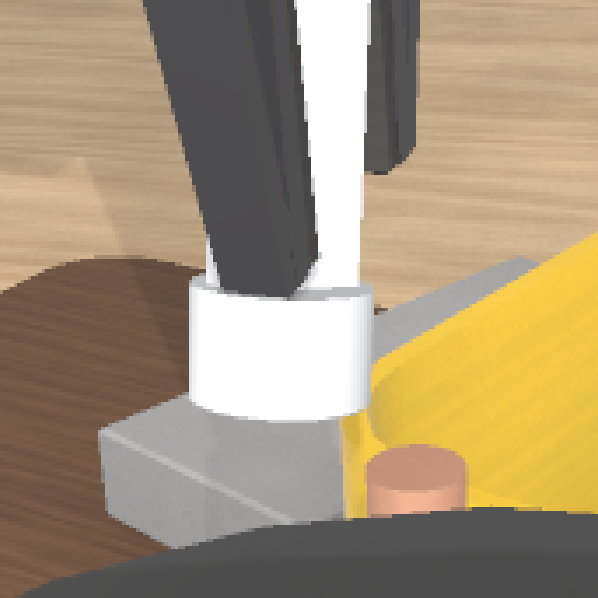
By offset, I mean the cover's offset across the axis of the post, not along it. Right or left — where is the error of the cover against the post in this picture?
Left
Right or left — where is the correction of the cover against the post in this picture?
Right
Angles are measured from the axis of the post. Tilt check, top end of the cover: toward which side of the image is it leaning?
Right
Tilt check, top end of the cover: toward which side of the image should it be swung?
Left
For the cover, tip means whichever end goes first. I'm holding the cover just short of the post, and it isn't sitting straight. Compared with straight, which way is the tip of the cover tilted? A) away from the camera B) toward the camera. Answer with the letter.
B
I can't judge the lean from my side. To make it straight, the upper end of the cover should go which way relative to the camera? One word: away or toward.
toward
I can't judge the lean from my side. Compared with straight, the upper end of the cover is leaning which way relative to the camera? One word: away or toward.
away
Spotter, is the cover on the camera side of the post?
No
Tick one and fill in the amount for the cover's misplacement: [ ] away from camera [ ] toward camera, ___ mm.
Away from camera, 4 mm
